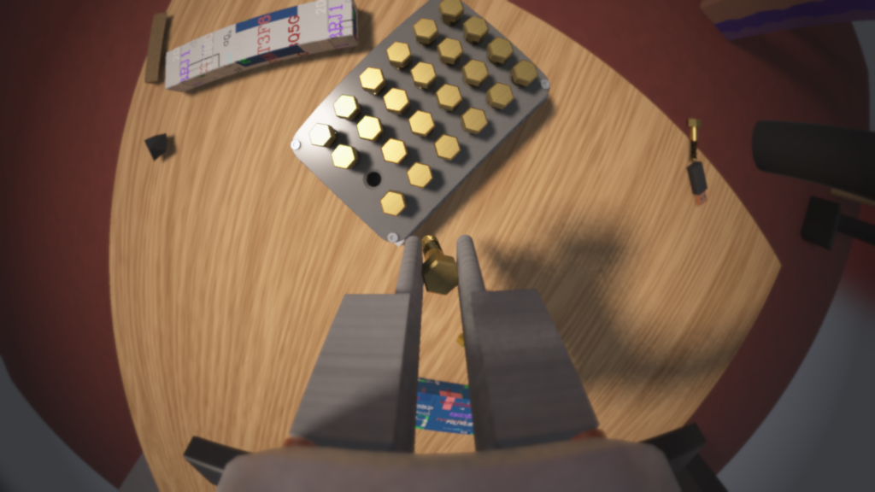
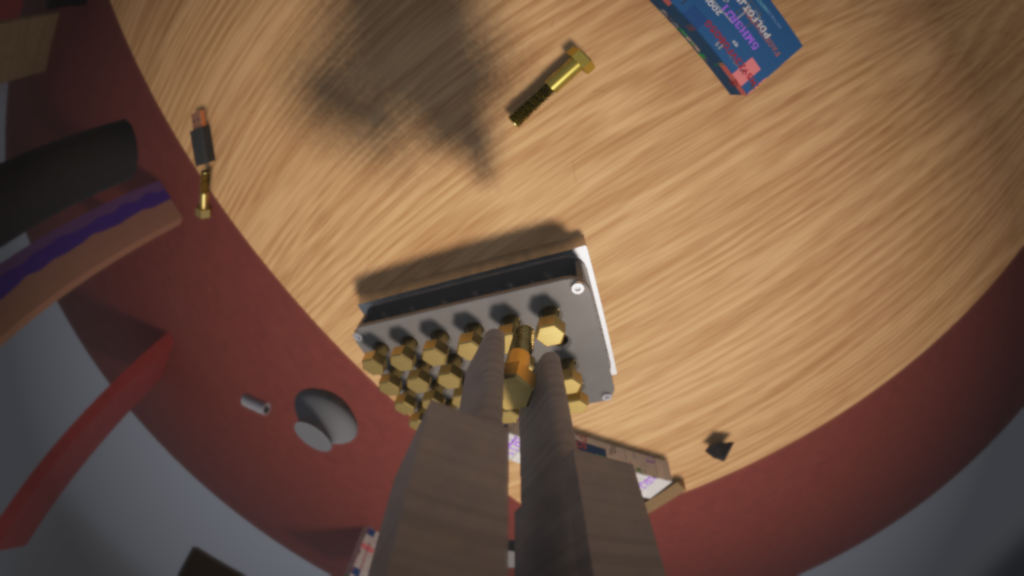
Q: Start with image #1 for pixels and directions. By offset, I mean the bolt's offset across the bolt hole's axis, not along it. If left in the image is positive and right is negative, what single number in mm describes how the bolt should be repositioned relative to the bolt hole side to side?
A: +33 mm
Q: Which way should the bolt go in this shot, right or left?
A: It should go left.
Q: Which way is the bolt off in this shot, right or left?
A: It's off to the right.
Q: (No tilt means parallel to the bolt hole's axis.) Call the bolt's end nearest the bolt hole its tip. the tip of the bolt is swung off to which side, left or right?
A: left
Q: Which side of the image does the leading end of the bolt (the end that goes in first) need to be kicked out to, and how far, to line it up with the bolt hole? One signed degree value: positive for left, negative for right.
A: -8.0°
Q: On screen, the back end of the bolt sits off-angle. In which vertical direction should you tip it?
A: Up
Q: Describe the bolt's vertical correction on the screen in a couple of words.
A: Move it up
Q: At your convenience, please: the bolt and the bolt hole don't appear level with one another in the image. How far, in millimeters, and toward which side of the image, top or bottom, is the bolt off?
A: Toward the bottom, 28 mm
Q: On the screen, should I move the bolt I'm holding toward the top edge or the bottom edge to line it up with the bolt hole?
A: top
